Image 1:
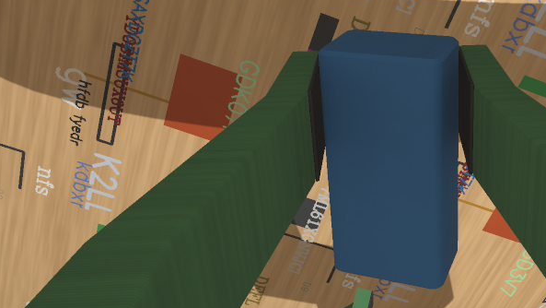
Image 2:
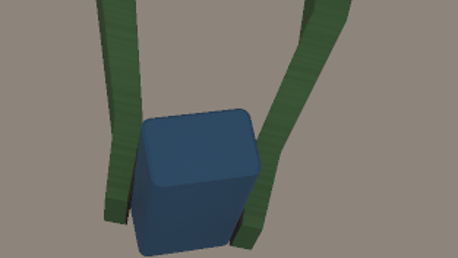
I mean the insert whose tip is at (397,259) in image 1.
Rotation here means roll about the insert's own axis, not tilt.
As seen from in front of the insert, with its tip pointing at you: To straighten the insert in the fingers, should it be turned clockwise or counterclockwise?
Clockwise
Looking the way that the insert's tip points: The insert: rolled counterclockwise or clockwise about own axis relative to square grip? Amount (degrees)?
Clockwise, 20°
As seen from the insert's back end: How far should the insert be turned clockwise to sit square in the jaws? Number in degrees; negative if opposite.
-20
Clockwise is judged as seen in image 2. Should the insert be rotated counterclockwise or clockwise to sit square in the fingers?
Clockwise
